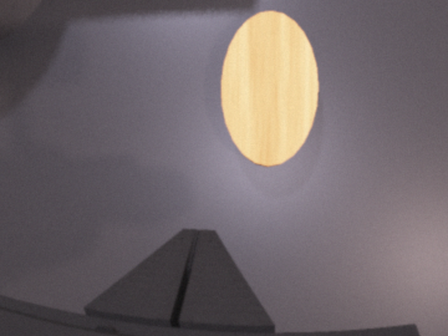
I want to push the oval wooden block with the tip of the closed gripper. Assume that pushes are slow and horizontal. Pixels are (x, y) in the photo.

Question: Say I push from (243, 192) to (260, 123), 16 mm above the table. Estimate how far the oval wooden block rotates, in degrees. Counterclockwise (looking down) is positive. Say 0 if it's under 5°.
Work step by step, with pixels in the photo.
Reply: In the photo, it goes mostly up.
The center of mass is at (269, 89).
The push's line passes through the center of mass.
Pushing up, through the center of mass, slides it with almost no turn.
Answer: 0
